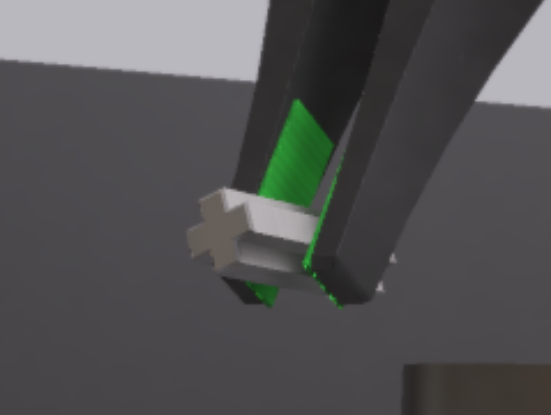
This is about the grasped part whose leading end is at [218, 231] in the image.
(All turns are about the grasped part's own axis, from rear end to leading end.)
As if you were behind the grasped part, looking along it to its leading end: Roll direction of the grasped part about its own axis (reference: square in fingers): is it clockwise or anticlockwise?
Clockwise
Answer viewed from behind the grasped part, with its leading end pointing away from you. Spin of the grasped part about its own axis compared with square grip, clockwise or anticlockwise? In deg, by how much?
Clockwise, 21 deg
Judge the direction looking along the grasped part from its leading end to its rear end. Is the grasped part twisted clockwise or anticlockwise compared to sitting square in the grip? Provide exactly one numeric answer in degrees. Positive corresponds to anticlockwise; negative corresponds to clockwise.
21
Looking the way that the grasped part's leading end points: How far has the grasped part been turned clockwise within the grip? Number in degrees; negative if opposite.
21
